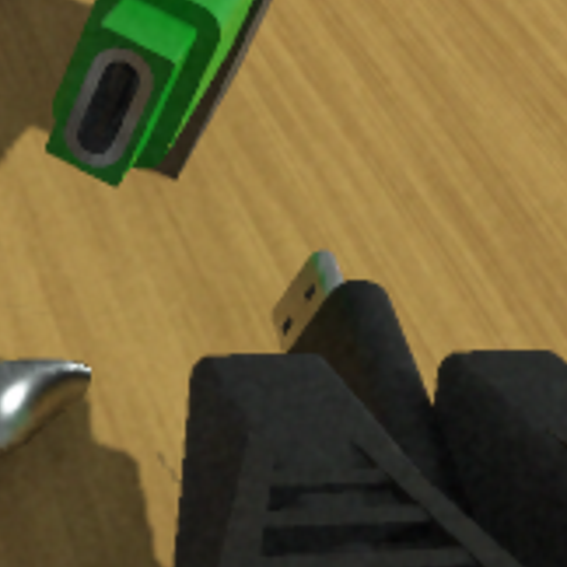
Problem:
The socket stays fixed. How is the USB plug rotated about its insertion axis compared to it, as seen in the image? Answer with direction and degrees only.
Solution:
clockwise 4 degrees

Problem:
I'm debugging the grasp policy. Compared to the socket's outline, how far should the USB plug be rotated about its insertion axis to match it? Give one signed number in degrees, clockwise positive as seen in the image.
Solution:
-4°

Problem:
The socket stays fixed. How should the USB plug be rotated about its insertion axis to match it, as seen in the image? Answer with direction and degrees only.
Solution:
counterclockwise 4 degrees

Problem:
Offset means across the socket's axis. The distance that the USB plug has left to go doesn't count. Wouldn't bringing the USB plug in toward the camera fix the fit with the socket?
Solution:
Yes

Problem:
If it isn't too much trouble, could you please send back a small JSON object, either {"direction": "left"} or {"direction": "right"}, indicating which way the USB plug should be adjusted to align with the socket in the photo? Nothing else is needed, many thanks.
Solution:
{"direction": "left"}

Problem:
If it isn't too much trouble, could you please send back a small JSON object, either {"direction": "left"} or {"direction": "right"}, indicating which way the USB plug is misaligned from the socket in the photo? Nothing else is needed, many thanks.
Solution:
{"direction": "right"}

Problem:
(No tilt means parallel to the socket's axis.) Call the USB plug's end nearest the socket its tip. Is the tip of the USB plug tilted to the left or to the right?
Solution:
The tip is tilted to the left.

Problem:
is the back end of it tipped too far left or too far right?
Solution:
right

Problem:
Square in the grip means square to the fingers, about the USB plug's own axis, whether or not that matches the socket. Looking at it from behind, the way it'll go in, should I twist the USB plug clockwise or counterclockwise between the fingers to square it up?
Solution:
counterclockwise
